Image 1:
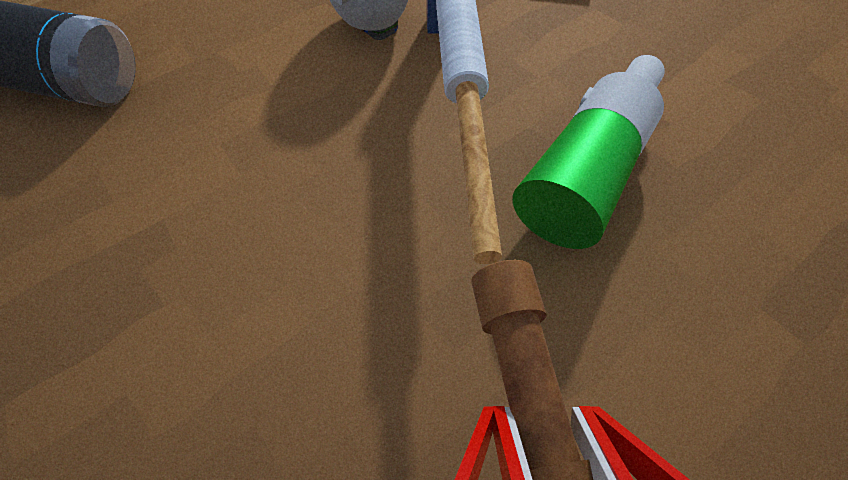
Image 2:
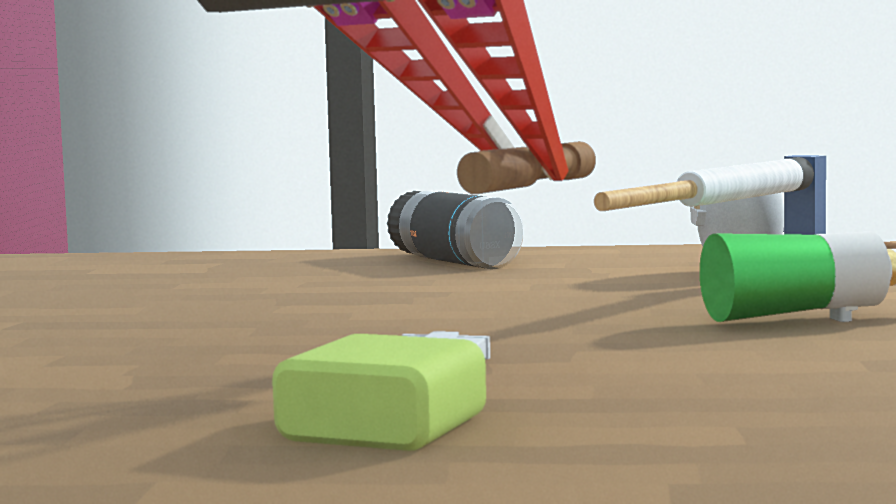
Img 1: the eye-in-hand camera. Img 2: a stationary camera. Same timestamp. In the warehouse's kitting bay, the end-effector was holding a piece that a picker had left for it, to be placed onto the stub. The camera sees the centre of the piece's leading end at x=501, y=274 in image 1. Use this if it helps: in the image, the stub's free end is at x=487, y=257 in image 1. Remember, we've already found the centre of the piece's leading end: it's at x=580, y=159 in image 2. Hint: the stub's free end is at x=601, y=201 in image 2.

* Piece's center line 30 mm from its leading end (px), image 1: x=541, y=422
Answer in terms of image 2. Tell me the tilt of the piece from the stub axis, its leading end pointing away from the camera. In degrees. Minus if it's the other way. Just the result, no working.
+7
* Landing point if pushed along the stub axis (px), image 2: x=600, y=157
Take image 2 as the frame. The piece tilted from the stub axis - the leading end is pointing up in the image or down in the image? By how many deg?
Up, 1 deg
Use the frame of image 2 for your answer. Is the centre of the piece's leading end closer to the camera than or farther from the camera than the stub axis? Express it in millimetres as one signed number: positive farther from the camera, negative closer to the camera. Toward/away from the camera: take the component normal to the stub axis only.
-1.7
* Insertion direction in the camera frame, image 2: [0.65, -0.11, 0.75]
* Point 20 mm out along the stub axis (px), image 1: x=497, y=334
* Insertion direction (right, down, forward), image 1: [-0.05, -0.87, 0.50]
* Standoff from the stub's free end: 12.1 mm
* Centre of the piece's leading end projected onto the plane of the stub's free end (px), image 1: x=494, y=224
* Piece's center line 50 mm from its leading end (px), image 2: x=503, y=169
